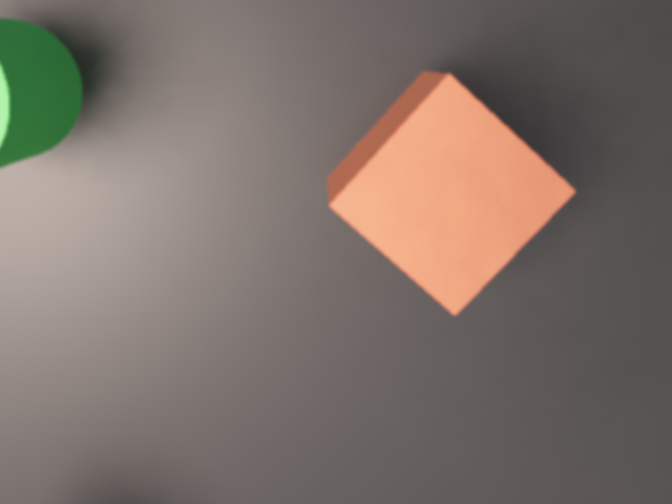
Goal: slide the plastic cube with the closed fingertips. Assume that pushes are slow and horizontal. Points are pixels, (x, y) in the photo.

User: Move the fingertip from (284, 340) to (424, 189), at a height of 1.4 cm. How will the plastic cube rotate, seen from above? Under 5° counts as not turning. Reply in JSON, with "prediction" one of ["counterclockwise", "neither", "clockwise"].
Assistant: {"prediction": "neither"}
